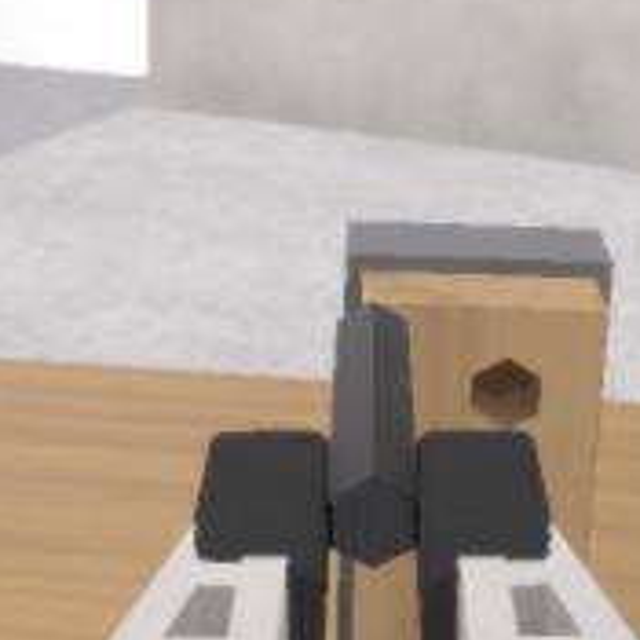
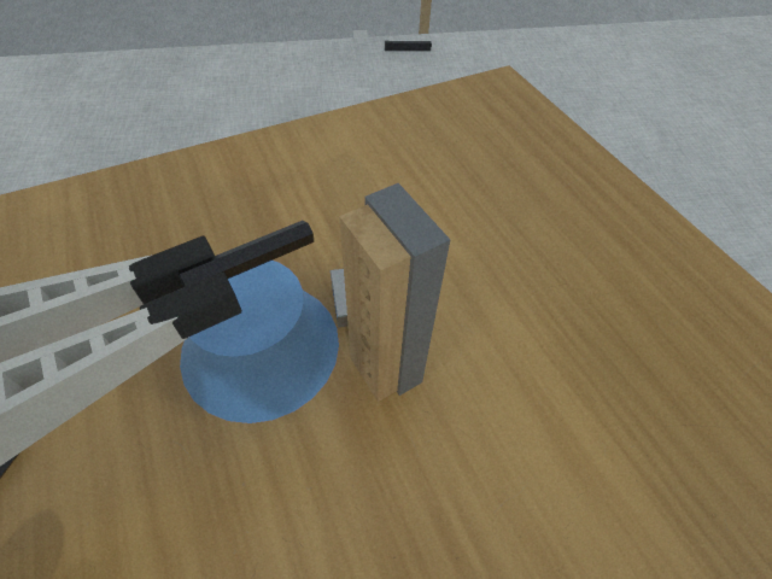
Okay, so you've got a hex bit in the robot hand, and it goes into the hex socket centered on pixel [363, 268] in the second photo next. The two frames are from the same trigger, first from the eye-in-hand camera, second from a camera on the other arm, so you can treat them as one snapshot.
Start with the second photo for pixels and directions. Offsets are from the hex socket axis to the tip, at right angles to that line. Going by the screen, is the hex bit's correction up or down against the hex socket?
The correction is down on the screen.
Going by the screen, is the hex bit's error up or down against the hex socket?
The error is up on the screen.
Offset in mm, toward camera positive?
-1 mm
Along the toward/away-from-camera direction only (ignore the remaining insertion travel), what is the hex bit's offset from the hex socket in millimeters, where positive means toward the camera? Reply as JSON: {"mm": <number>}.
{"mm": -1}
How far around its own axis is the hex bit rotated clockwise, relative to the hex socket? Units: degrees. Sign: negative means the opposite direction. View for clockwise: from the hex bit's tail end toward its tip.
-2
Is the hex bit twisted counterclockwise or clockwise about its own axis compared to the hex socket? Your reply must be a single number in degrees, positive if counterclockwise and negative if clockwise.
2
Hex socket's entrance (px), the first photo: x=505, y=395
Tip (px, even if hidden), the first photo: x=372, y=337
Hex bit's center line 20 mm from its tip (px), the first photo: x=372, y=415
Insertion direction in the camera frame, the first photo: [-0.01, -0.42, 0.91]
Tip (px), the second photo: x=309, y=230
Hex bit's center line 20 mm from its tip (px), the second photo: x=251, y=254
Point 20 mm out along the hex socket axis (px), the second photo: x=309, y=293
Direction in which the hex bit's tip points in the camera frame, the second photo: [0.85, -0.41, 0.32]
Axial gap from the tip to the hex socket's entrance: 11 mm
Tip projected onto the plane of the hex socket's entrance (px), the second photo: x=340, y=217
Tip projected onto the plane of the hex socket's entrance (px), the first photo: x=372, y=300
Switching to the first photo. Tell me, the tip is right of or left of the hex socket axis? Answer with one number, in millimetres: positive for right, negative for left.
-13
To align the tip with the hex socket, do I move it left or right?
Right
